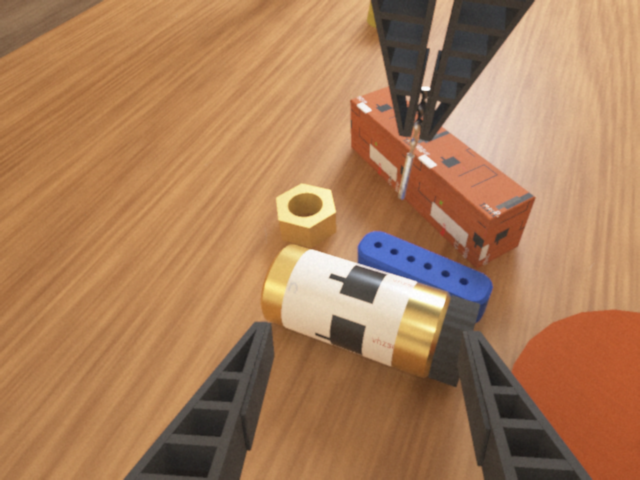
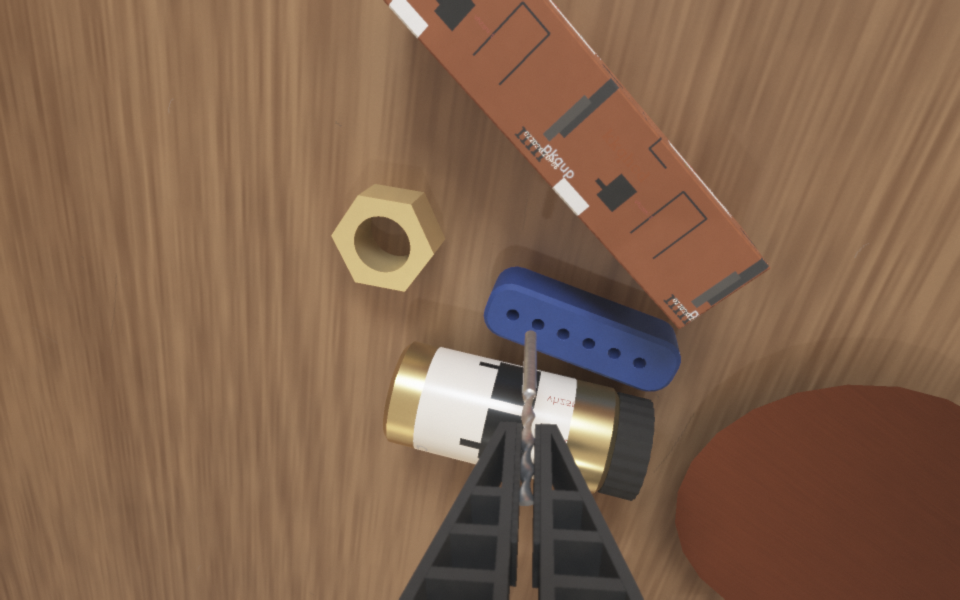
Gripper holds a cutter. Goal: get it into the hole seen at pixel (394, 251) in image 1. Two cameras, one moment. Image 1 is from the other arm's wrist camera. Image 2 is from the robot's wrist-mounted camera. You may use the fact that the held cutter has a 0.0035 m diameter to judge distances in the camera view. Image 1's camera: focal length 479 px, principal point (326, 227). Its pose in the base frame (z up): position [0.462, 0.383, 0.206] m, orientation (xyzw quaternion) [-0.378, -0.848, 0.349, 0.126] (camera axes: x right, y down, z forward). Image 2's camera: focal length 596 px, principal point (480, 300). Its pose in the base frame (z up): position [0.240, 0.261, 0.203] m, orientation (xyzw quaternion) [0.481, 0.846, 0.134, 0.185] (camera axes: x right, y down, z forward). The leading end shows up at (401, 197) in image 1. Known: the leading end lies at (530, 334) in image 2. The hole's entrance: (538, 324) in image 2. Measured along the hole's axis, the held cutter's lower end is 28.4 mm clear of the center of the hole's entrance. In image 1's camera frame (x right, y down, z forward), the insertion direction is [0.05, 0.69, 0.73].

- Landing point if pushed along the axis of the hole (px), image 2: (539, 296)
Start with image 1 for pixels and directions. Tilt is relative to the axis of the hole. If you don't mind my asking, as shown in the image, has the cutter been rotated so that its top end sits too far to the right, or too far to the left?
Its top end sits 5° too far to the right.
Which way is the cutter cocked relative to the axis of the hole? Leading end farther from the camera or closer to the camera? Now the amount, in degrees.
6 deg farther
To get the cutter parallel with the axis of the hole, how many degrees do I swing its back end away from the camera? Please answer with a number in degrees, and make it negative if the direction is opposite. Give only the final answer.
6
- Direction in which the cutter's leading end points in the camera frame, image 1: [-0.02, 0.60, 0.80]
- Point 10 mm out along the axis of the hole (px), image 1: (395, 238)
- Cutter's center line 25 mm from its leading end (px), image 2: (529, 387)
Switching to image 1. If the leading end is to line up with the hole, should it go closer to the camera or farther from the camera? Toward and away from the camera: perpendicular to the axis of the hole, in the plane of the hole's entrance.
Closer
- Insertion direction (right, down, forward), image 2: [0.18, -0.40, 0.90]
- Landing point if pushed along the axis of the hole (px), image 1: (397, 236)
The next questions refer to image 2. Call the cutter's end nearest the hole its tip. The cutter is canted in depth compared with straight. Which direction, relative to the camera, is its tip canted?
Toward the camera
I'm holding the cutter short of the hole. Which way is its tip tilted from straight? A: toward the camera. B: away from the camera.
A
